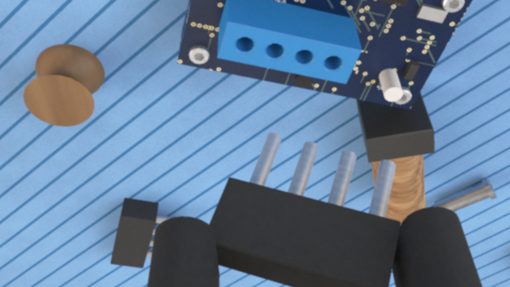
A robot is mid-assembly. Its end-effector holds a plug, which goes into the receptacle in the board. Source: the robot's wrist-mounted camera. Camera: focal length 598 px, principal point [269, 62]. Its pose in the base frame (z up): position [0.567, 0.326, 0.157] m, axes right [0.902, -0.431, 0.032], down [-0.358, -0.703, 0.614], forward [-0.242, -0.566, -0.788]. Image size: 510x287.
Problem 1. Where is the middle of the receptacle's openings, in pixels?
[289, 55]

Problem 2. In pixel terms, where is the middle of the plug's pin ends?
[329, 150]

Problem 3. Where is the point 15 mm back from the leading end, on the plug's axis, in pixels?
[310, 213]

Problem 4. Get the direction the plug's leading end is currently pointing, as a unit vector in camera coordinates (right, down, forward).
[0.31, -0.70, 0.64]

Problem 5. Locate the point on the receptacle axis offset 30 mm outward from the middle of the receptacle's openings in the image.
[297, 137]

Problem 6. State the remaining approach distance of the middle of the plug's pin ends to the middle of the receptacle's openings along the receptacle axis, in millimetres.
37.5 mm

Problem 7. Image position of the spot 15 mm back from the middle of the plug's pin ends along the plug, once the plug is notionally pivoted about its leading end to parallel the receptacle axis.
[338, 209]

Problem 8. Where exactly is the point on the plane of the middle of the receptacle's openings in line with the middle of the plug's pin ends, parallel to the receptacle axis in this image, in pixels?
[313, 43]

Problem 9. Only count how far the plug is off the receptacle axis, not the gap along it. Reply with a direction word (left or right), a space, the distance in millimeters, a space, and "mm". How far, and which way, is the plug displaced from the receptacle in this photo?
right 6.5 mm

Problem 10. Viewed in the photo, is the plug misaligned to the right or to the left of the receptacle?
Right

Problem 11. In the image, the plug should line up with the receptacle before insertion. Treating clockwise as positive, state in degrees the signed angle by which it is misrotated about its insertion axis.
-17.0°

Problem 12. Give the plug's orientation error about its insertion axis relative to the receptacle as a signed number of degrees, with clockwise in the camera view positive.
-17.0°

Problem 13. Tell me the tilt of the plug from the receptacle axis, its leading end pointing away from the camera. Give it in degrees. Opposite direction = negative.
-7.2

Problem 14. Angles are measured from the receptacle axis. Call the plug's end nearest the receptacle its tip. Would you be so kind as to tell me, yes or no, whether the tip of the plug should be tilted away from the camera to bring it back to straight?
Yes

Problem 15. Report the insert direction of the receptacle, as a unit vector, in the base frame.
[0.00, 0.00, -1.00]

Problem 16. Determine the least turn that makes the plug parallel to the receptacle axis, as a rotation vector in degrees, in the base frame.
[0, 22, 0]

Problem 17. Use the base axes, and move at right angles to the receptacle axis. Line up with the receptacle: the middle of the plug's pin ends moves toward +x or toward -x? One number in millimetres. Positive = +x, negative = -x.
-7.0

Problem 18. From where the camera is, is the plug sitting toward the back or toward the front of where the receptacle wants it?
front

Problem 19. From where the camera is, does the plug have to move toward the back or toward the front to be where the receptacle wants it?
back

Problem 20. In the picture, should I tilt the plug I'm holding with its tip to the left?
Yes

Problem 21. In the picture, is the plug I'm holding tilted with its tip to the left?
No

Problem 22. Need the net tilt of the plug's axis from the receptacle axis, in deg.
21.9
